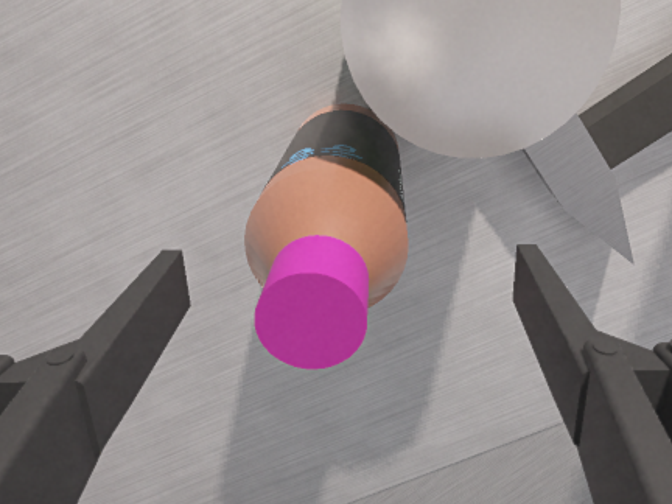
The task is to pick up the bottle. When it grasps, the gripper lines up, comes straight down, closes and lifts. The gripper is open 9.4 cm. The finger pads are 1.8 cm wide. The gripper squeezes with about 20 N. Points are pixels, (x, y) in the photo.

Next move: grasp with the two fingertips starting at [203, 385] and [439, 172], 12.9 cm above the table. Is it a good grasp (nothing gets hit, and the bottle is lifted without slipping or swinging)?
Yes
